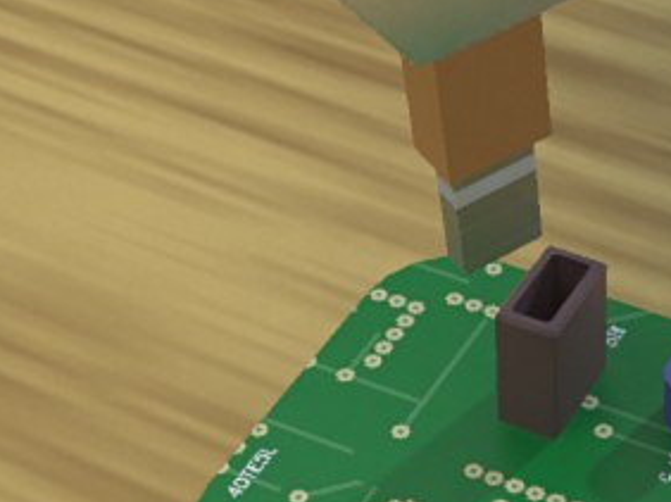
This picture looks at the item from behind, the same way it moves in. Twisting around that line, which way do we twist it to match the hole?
Counterclockwise.
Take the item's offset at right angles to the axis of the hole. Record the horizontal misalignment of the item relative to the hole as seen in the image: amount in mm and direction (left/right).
5.1 mm left
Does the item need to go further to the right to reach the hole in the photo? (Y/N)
Y
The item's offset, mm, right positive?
-5.1 mm
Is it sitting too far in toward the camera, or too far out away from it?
Too far in toward the camera
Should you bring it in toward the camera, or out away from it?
Out away from it
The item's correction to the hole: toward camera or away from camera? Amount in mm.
Away from camera, 9.0 mm.
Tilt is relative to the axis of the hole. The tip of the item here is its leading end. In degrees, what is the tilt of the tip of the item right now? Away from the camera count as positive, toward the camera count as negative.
+4.6°
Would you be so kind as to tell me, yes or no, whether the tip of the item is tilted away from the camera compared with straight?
Yes
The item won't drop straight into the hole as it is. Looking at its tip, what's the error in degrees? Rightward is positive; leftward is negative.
+3.5°
